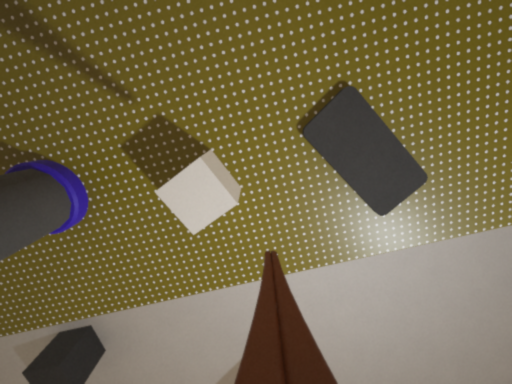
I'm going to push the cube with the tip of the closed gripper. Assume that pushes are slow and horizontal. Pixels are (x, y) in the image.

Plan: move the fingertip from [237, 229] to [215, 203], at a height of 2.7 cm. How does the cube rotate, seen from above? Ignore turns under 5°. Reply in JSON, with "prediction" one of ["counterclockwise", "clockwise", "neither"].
{"prediction": "neither"}
